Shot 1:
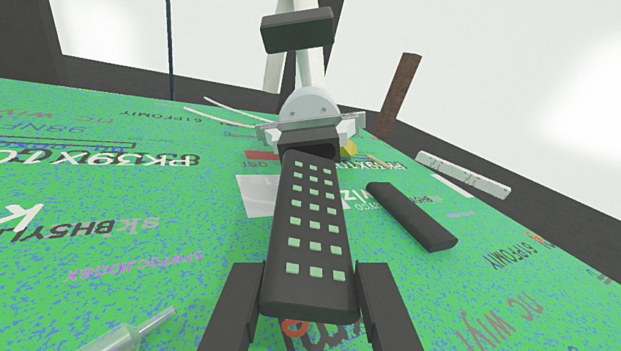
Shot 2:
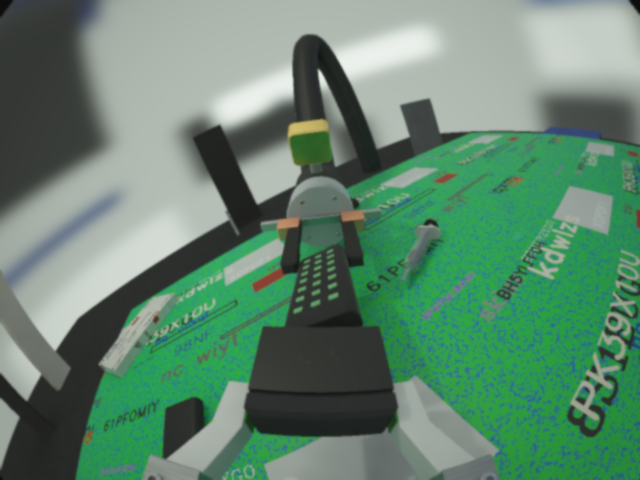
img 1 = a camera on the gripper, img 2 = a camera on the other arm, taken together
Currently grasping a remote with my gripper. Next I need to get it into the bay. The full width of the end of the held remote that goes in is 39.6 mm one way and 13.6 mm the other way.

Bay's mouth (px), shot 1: [309, 153]
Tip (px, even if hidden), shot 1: [309, 161]
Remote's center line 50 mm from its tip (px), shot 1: [310, 211]
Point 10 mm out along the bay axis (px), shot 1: [309, 159]
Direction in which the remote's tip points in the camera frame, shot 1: [-0.01, -0.61, 0.79]
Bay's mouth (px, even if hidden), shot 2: [321, 344]
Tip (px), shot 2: [321, 333]
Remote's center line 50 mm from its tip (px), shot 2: [322, 286]
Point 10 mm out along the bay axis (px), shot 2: [321, 327]
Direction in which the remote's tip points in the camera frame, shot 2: [-0.01, 0.29, -0.96]
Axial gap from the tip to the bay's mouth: 0.9 cm
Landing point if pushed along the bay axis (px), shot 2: [321, 348]
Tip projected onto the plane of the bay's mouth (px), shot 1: [309, 157]
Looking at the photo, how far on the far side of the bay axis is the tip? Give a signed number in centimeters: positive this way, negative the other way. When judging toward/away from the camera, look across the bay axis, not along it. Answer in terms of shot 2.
+0.3
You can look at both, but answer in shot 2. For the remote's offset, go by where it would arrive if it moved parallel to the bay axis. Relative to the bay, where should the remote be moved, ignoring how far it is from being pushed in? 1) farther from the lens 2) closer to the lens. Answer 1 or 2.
2
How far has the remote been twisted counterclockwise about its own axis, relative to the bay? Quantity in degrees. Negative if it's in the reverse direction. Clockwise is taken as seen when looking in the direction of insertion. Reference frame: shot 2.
-25
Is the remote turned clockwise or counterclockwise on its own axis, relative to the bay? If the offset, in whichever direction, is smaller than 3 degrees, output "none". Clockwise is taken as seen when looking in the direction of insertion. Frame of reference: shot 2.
Clockwise
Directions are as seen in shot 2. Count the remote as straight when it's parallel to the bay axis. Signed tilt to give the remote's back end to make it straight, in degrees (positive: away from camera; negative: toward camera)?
-10°
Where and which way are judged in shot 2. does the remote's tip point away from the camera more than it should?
no
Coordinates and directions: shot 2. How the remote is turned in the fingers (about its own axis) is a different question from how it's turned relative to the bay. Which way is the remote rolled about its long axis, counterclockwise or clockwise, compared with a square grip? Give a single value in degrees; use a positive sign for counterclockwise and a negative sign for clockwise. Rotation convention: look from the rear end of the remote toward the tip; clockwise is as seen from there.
-18
